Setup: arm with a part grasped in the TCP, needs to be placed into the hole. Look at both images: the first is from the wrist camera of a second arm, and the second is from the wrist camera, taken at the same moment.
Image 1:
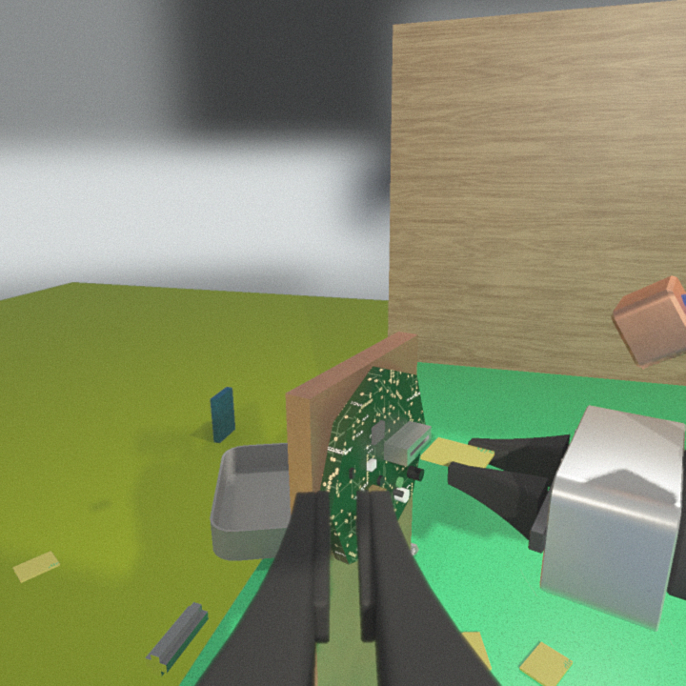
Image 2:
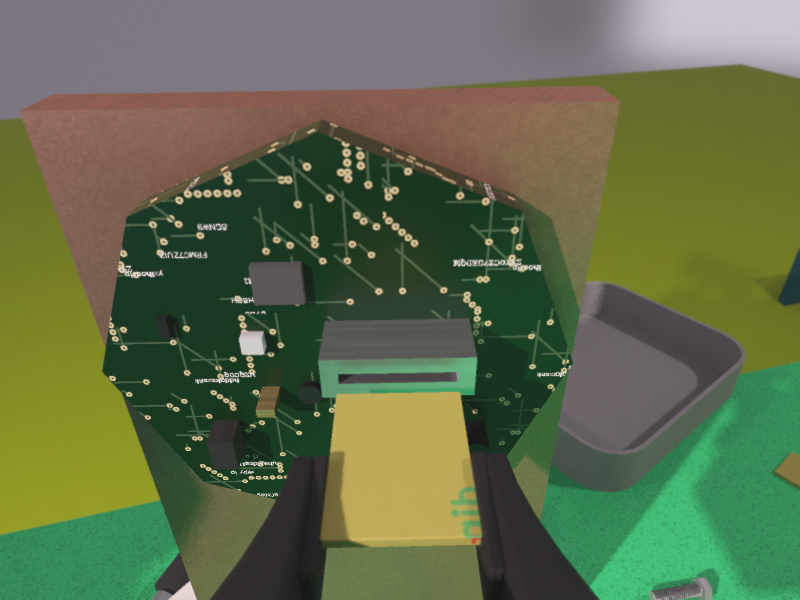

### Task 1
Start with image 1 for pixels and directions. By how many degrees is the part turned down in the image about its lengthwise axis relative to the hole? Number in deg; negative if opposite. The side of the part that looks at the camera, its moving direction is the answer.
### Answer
0
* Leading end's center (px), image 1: (429, 447)
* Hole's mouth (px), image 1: (419, 445)
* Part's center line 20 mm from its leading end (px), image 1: (465, 457)
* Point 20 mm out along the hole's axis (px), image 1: (454, 454)
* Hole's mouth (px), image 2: (398, 378)
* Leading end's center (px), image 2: (398, 396)
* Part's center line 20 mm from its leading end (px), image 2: (400, 478)
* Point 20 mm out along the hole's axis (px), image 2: (399, 452)
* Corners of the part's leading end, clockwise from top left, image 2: (336, 393), (459, 391), (459, 399), (337, 401)
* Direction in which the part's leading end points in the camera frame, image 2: [-0.02, -0.54, 0.84]
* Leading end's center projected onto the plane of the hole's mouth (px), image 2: (398, 377)
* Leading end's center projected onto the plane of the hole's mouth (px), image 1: (419, 445)
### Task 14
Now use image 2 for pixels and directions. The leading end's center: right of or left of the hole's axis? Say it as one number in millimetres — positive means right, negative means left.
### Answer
0.0
